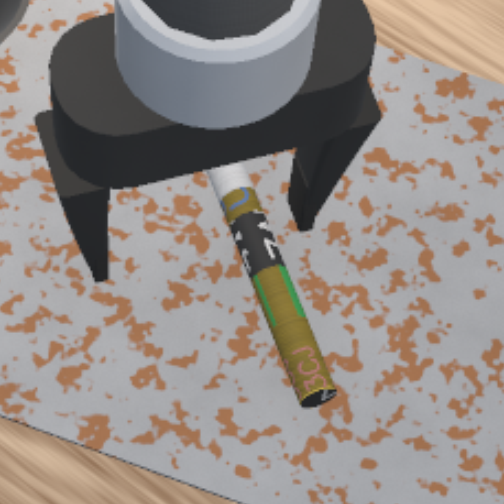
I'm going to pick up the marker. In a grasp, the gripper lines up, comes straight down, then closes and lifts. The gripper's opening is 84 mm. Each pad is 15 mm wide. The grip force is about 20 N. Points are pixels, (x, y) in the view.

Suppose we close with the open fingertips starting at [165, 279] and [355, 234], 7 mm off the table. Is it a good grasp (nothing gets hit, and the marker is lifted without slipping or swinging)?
Yes.
